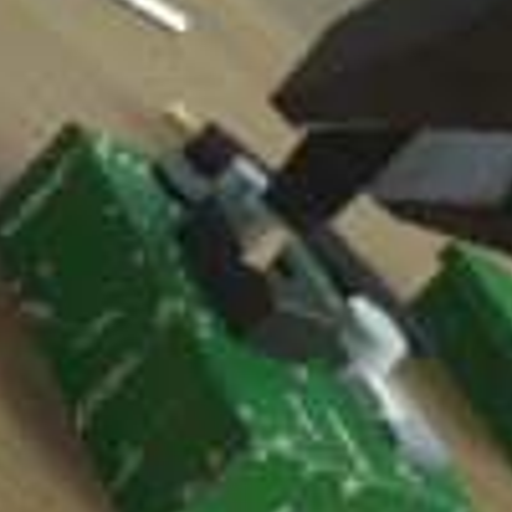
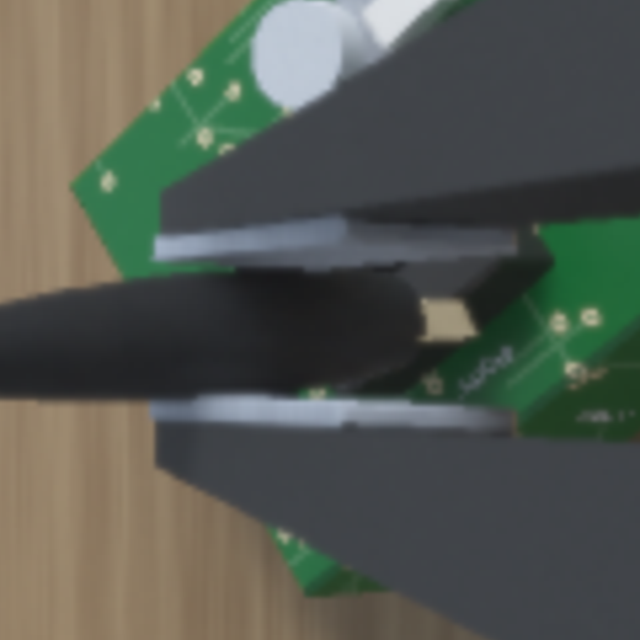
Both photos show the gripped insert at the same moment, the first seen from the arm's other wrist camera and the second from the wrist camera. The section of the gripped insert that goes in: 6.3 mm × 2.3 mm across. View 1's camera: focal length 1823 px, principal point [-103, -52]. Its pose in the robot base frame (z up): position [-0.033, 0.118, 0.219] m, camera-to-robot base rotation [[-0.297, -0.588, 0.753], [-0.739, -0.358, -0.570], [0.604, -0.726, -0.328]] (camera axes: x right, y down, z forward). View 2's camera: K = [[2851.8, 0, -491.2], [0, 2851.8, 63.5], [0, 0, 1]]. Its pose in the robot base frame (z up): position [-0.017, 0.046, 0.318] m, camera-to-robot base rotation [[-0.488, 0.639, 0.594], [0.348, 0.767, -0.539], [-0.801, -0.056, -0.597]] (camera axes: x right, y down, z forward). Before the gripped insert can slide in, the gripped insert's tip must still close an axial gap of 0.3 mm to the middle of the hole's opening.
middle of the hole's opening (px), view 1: [277, 257]
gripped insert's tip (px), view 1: [252, 255]
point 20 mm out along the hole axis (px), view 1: [416, 119]
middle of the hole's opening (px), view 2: [372, 264]
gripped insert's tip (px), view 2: [436, 317]
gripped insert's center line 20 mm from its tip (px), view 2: [228, 333]
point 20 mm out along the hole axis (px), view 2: [171, 260]
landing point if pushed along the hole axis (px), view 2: [439, 317]
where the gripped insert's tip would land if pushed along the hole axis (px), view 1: [250, 257]

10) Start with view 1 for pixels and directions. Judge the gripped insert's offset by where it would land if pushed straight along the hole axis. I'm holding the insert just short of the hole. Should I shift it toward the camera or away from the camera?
I should shift it away from the camera.

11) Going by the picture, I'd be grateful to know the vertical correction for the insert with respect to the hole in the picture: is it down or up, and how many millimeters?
Down, 1.8 mm

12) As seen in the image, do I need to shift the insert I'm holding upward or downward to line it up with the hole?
downward

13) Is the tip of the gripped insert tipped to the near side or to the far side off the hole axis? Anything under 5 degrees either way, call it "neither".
neither

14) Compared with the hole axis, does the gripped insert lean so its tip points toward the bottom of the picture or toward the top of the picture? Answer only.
down

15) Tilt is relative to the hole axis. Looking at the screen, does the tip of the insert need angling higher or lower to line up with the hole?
Higher

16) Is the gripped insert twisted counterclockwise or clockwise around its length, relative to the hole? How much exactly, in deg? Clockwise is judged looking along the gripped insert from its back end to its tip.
36 degrees clockwise

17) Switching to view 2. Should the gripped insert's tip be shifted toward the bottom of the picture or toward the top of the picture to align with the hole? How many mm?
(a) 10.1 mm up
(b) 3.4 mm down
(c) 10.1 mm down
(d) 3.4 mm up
d

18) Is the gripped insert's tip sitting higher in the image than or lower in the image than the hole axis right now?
lower
